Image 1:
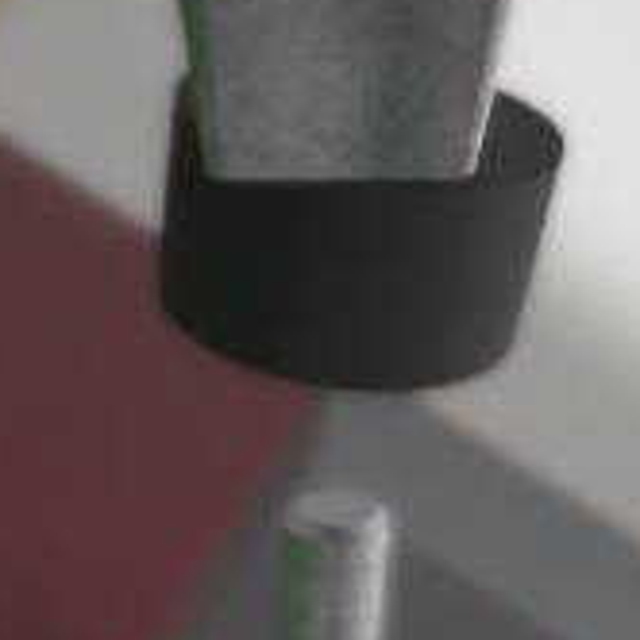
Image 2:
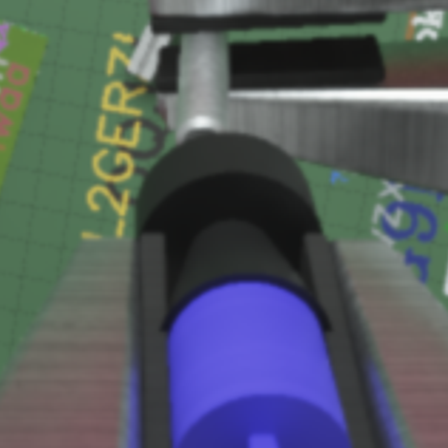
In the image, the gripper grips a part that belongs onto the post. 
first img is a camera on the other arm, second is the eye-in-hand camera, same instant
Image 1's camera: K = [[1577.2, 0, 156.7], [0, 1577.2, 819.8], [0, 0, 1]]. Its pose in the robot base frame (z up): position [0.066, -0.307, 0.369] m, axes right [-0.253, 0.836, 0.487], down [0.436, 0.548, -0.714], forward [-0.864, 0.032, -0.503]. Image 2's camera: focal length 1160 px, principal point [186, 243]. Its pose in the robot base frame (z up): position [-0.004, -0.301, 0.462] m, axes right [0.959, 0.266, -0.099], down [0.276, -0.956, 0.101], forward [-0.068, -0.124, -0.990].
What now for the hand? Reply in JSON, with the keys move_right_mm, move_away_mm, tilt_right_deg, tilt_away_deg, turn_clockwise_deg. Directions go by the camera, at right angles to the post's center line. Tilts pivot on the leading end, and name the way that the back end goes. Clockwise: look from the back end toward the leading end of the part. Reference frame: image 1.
{"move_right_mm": 0.8, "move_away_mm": 2.2, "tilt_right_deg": -6, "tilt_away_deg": 4, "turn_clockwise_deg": 0}
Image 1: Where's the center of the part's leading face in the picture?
[334, 309]
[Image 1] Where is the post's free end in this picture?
[337, 506]
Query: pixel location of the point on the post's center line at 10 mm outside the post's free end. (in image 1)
[352, 313]
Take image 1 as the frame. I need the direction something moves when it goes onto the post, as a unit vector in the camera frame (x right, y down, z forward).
[0.00, 0.79, 0.62]
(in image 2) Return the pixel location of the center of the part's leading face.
[223, 212]
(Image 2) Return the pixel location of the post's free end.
[202, 144]
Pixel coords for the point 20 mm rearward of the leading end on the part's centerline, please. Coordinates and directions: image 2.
[241, 329]
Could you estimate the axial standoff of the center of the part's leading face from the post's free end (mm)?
11.0 mm
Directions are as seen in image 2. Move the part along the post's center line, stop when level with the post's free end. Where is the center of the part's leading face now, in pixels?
[223, 152]
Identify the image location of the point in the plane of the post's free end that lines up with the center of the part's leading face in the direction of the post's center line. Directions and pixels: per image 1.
[319, 525]
